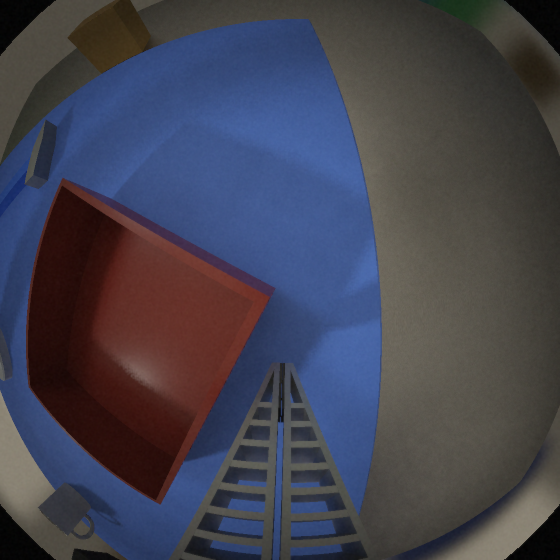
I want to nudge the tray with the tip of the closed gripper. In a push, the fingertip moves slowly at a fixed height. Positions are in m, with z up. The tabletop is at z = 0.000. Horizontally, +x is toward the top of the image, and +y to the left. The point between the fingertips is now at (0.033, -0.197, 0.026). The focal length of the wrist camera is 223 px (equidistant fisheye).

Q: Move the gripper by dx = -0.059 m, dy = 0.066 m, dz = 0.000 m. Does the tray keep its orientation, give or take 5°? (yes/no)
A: no
